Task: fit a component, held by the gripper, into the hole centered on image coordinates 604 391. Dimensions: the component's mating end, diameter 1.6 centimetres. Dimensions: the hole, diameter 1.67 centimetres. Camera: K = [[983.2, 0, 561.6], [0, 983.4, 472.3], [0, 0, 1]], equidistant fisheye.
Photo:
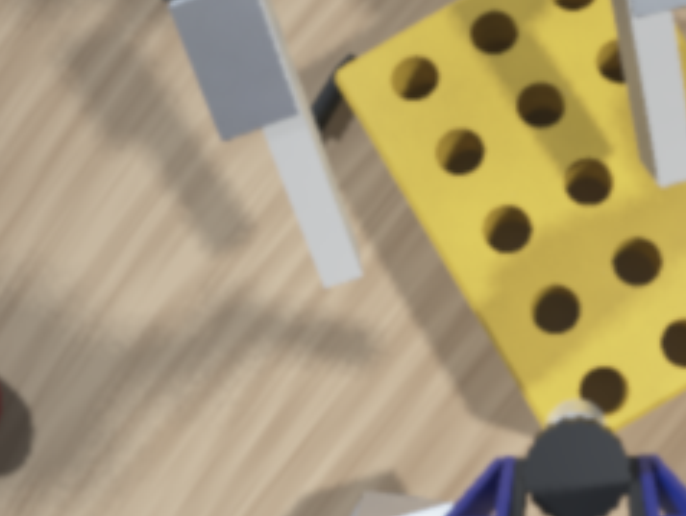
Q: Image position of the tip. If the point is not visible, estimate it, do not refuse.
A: (576, 430)
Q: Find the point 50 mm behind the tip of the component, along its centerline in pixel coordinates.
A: (576, 457)
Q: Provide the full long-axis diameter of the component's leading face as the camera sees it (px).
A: 56 px
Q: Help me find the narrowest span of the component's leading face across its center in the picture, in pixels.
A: 55 px
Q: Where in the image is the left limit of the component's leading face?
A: (548, 430)
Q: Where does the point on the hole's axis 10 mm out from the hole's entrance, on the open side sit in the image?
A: (605, 391)
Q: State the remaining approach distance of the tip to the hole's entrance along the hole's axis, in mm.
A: Unclear when looking along the axis: probably 40 to 73 mm. A look from the side would settle it.
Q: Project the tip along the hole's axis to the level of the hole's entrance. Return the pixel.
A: (575, 420)
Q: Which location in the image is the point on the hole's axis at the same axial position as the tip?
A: (612, 392)
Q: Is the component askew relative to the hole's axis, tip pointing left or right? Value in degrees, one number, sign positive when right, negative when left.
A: 0.1
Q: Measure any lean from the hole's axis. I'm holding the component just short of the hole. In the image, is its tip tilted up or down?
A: Up
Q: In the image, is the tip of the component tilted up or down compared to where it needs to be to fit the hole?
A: up
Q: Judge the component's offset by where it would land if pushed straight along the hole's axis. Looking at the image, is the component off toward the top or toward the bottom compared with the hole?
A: It's off toward the bottom of the image.
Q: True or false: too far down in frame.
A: True
